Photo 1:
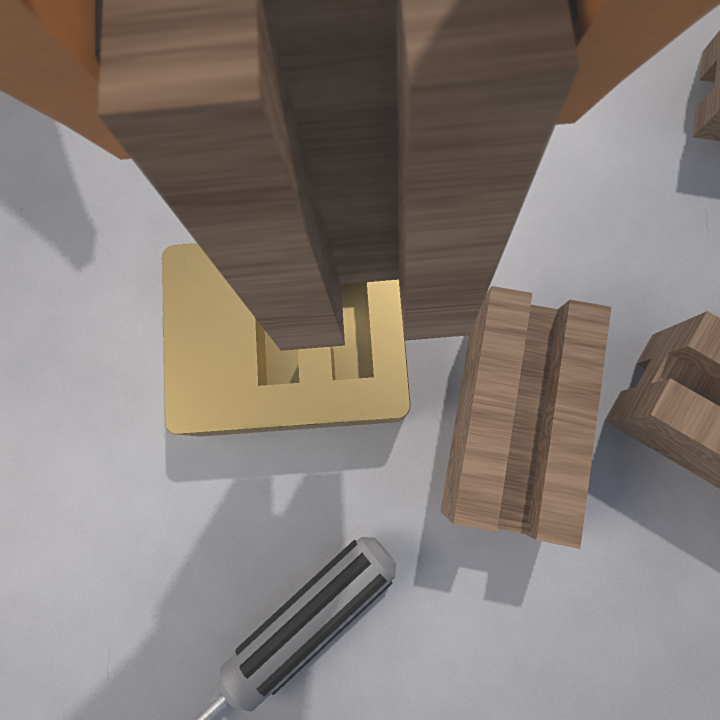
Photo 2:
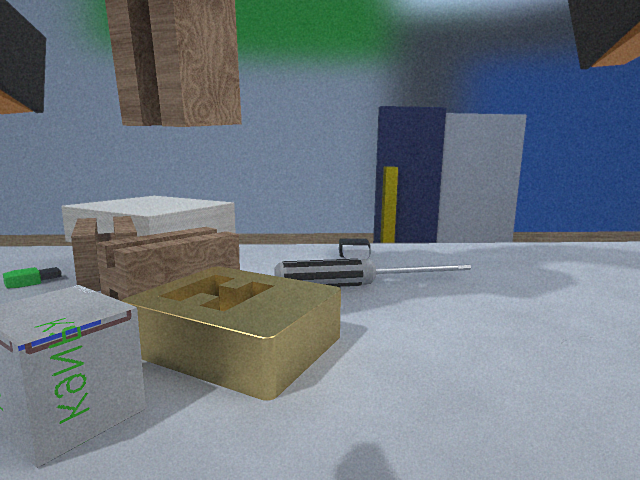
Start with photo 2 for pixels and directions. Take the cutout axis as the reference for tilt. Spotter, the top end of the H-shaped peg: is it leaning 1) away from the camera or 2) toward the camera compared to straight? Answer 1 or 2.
2
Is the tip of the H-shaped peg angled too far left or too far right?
Too far right
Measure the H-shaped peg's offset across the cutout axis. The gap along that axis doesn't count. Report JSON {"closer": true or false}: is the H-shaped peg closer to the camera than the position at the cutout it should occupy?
{"closer": false}
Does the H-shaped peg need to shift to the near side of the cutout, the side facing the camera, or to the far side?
near
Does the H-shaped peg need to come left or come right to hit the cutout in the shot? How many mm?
Right, 11.3 mm
